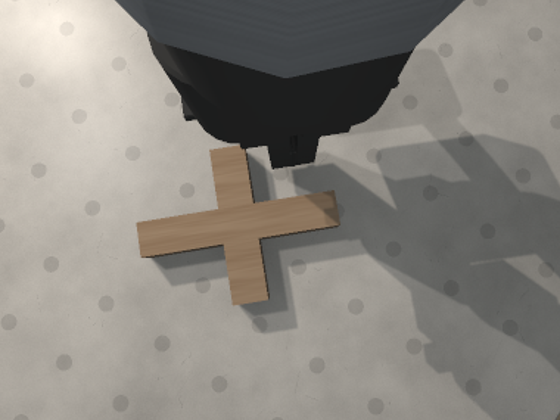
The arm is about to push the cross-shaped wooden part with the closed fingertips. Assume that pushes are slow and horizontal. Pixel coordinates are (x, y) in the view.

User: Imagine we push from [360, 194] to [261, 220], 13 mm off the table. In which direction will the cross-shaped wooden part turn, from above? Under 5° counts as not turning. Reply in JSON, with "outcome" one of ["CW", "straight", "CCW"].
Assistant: {"outcome": "straight"}
